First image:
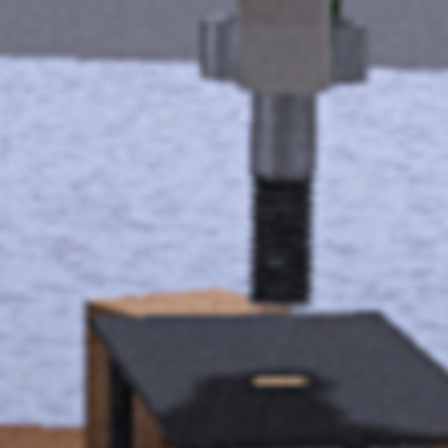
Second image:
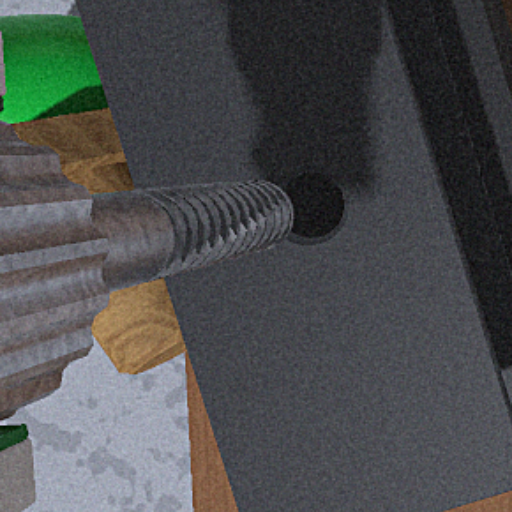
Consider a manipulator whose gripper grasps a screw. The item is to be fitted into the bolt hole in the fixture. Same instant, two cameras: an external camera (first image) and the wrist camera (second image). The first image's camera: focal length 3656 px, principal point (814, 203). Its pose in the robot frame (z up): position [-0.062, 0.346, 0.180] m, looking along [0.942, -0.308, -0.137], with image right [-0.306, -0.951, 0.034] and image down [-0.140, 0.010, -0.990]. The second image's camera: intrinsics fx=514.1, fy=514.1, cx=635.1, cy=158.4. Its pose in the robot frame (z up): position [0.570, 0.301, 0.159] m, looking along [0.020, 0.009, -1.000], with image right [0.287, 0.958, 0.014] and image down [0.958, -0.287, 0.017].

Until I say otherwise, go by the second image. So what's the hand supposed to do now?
It's lined up and straight, so slide it straight in.
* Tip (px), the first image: (280, 303)
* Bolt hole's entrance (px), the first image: (279, 375)
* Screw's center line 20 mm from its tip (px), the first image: (282, 189)
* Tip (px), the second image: (260, 214)
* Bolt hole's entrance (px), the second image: (308, 205)
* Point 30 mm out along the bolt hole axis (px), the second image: (167, 229)
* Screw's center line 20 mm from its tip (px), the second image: (148, 234)
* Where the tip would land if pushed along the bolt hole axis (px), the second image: (308, 206)
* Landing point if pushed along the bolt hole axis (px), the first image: (279, 374)
